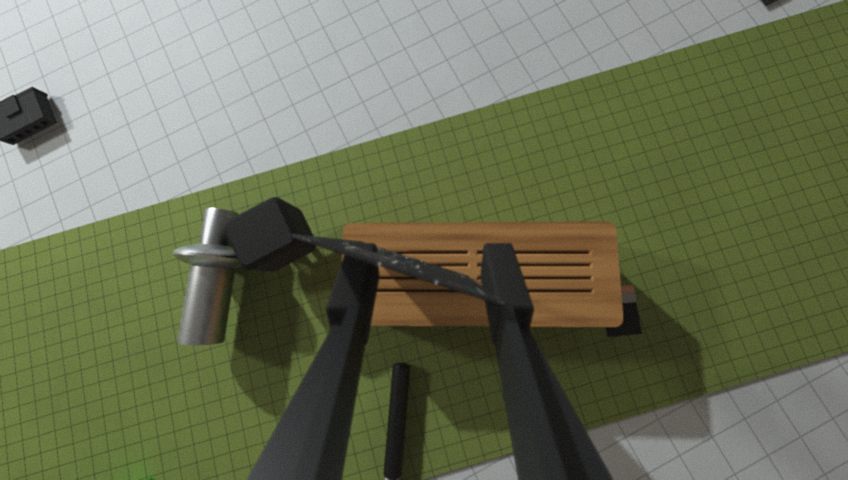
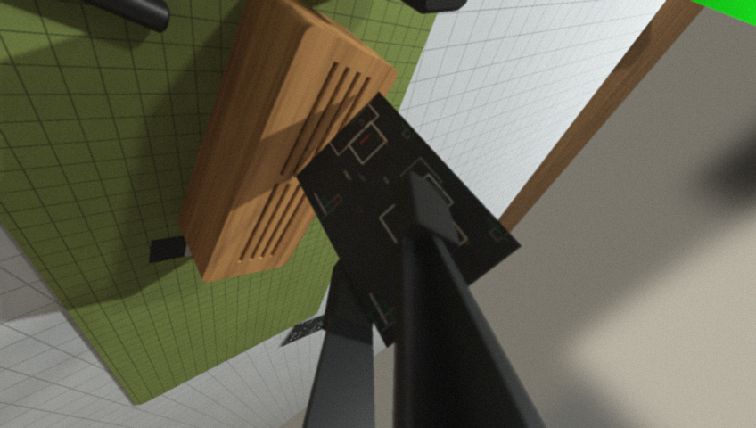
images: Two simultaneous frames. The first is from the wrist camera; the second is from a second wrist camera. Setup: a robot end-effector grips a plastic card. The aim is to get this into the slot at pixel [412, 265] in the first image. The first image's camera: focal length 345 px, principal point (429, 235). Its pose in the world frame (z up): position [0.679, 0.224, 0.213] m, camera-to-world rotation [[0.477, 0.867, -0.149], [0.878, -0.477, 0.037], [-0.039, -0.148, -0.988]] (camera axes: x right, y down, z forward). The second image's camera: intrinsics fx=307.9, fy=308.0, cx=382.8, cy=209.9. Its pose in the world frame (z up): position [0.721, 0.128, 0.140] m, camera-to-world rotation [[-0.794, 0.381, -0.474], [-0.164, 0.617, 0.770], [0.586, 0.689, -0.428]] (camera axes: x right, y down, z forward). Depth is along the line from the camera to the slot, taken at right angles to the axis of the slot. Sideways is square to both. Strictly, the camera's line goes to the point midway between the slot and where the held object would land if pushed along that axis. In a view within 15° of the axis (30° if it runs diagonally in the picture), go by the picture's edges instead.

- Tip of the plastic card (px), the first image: (413, 259)
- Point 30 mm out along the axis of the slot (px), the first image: (406, 260)
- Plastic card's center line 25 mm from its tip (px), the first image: (410, 260)
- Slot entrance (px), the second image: (328, 130)
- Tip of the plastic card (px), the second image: (335, 135)
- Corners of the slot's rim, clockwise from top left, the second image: (356, 76), (358, 77), (305, 175), (303, 175)
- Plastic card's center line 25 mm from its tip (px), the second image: (361, 172)
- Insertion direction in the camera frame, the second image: [-0.59, -0.69, 0.43]
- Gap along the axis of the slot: 2.5 mm
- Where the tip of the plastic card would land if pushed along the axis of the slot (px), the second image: (333, 132)
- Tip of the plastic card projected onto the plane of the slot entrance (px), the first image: (414, 259)
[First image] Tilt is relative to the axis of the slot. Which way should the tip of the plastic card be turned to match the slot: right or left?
Right
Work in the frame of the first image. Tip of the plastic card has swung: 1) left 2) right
1
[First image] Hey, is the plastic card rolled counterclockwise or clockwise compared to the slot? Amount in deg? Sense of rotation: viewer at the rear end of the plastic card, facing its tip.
18° clockwise
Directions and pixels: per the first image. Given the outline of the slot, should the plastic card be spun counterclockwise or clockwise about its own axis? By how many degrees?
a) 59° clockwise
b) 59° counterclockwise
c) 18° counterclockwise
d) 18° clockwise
c
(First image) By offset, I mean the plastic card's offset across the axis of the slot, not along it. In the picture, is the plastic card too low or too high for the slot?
It's too high in the picture.
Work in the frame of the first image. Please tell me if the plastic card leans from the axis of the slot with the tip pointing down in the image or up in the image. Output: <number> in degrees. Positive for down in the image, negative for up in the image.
-6
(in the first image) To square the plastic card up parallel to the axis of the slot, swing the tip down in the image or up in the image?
Down
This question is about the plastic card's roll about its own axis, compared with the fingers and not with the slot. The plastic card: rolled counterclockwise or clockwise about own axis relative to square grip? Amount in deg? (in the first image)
18° clockwise
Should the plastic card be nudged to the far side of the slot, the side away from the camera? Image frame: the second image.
No
